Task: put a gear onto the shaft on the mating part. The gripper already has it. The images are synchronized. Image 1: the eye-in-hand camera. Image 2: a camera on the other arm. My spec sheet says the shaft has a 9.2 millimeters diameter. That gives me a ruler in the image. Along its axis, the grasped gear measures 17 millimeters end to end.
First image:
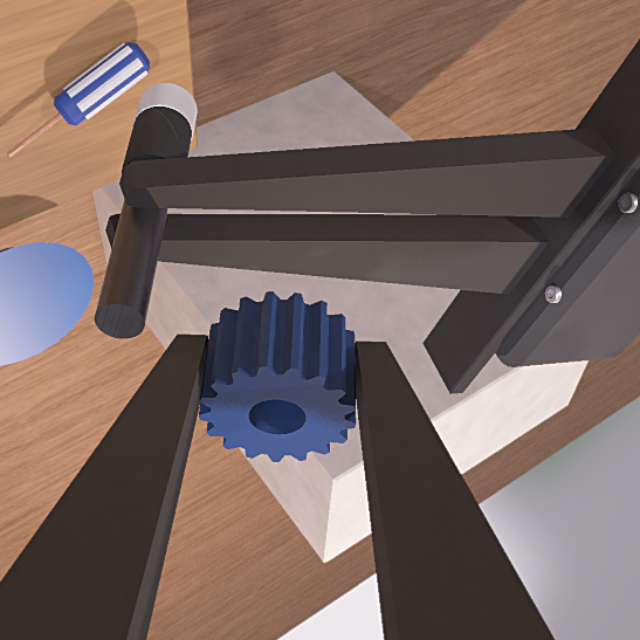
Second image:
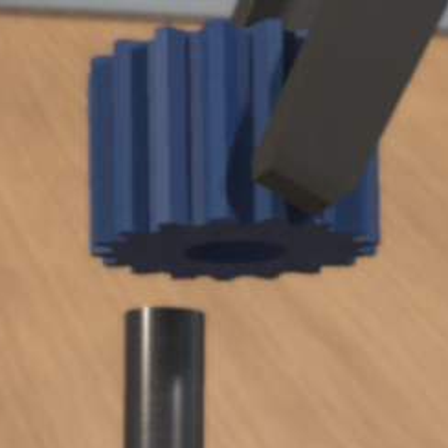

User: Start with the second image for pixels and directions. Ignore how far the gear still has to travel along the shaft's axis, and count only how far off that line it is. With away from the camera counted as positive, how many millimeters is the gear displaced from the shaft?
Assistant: -29 mm

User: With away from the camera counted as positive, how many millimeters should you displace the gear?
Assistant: 29 mm

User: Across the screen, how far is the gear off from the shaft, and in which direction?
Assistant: 7 mm to the right

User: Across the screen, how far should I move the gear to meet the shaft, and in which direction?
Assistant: 7 mm to the left

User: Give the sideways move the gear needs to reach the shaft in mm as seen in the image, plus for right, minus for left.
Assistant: -7 mm
